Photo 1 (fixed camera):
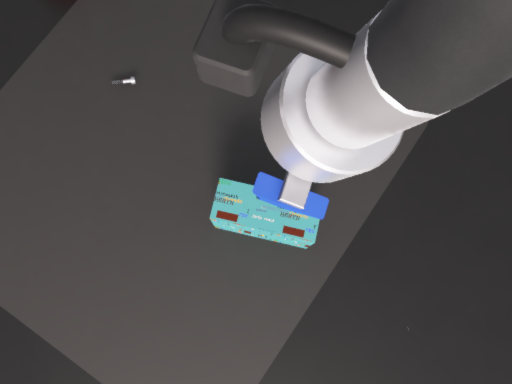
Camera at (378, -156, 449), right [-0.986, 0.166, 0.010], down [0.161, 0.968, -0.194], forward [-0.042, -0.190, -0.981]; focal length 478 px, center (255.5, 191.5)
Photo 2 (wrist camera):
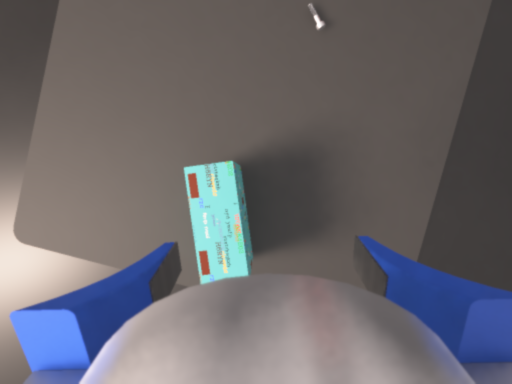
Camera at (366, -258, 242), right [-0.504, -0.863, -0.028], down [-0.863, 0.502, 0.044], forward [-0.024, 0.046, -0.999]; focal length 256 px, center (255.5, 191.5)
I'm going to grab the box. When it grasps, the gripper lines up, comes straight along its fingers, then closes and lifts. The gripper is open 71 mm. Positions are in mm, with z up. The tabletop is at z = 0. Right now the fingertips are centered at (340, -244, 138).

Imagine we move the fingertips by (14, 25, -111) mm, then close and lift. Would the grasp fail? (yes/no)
no

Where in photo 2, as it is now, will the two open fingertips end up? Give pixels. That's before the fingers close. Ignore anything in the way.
(188, 217) and (272, 214)

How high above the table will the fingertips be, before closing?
28 mm

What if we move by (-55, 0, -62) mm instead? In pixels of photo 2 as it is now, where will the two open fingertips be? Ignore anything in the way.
(252, 299) and (361, 296)

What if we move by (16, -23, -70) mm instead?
(229, 188) and (334, 184)
